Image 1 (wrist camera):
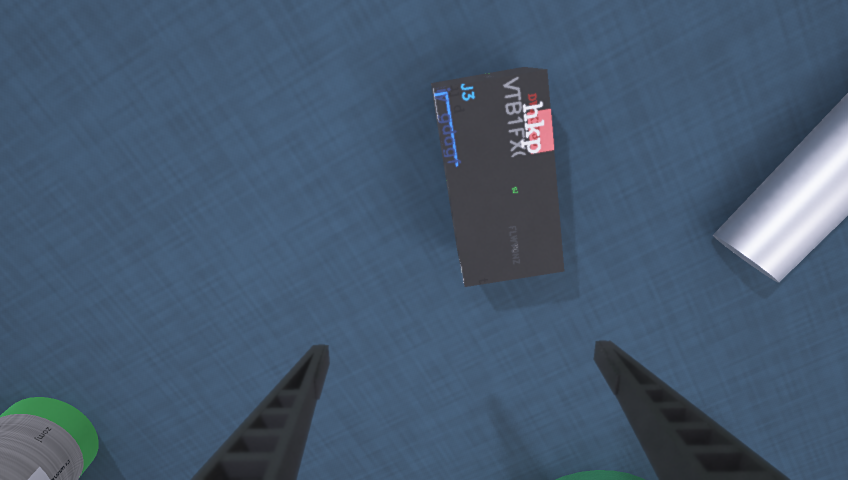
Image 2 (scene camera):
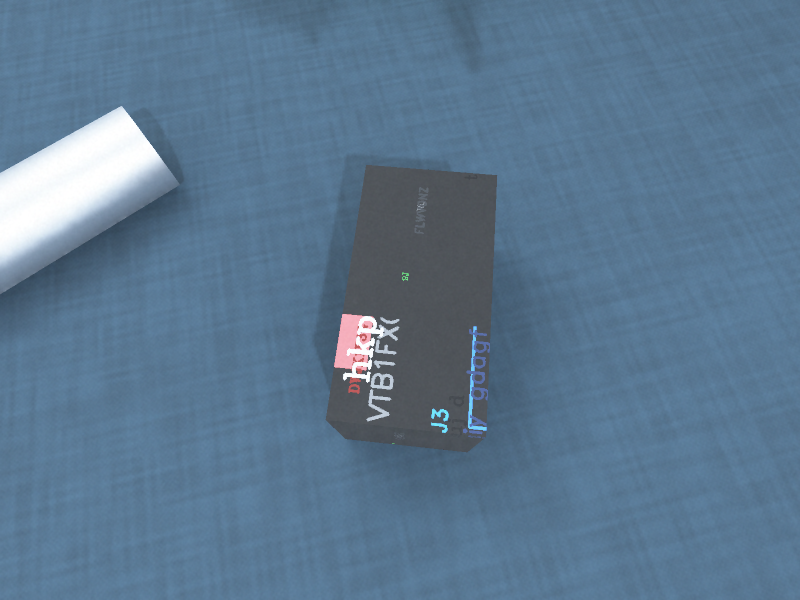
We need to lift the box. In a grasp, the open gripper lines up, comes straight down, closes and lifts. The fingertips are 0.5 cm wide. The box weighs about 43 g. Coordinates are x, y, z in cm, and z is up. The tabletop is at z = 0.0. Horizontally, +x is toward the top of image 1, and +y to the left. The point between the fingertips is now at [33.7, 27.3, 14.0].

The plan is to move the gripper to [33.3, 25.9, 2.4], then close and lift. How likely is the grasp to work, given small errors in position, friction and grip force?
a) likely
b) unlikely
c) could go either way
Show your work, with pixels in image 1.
Open fingertips: [399, 224] and [542, 222]
Their height above the table: 2.4 cm
Way in: a finger hits the box at [554, 243].
Answer: b

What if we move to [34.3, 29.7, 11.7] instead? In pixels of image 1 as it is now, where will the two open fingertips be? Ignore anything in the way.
[255, 292] and [486, 288]
